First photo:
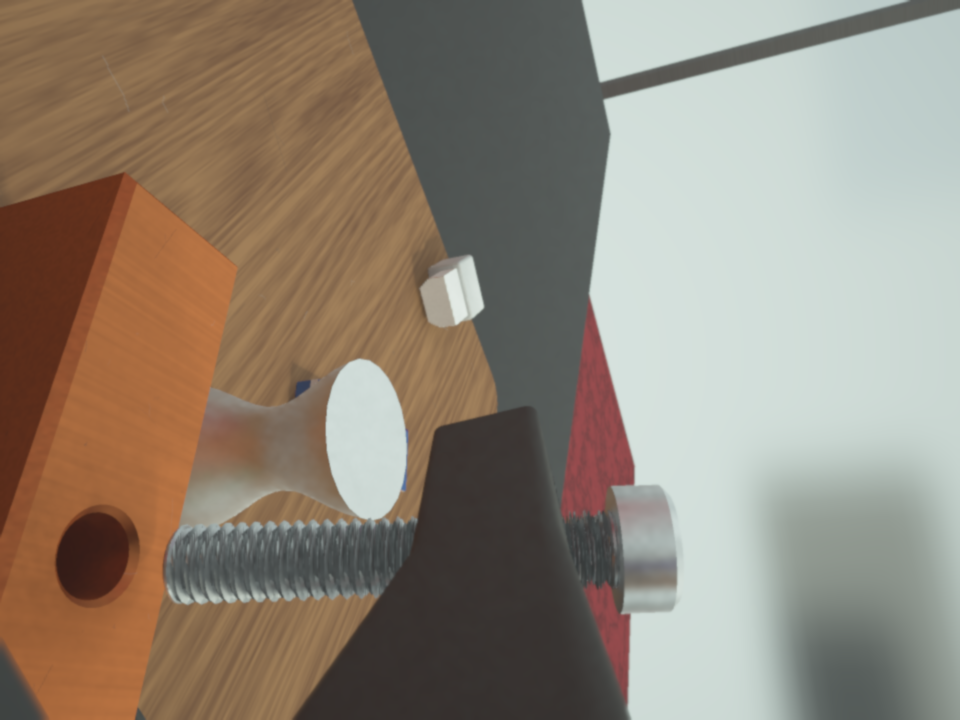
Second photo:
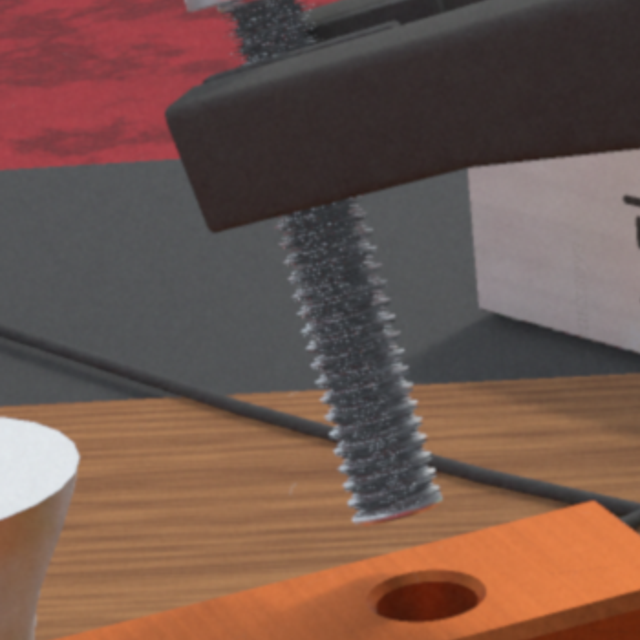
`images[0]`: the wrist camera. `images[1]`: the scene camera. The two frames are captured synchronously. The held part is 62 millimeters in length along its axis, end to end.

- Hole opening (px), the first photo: (100, 555)
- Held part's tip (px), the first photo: (179, 564)
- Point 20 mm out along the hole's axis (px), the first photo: (232, 547)
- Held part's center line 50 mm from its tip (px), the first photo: (570, 550)
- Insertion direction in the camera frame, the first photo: [-0.94, 0.13, 0.33]
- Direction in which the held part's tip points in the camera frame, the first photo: [-1.00, 0.04, 0.03]
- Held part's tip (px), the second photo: (398, 513)
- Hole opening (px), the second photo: (426, 595)
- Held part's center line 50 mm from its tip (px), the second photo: (274, 44)
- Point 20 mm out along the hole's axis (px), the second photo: (410, 415)
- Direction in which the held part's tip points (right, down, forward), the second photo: [0.25, 0.97, 0.06]
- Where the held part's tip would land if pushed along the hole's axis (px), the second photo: (404, 573)
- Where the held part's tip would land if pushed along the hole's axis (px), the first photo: (137, 566)

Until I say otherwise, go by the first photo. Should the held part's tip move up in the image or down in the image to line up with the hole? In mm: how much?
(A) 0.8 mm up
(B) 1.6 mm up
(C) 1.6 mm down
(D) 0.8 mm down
B

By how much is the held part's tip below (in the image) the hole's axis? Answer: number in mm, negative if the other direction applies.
1.6

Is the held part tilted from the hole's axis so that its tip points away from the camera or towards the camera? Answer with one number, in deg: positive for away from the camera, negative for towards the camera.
-18.3

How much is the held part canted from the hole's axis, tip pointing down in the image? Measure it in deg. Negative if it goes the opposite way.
-0.9

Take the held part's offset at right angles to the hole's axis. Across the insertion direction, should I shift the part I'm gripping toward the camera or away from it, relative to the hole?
I should shift it toward the camera.

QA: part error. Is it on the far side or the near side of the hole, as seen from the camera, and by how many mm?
Far side, 6.0 mm

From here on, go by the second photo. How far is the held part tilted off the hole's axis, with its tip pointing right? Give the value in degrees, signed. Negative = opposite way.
9.5

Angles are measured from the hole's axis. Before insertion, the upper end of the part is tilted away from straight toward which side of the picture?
Left
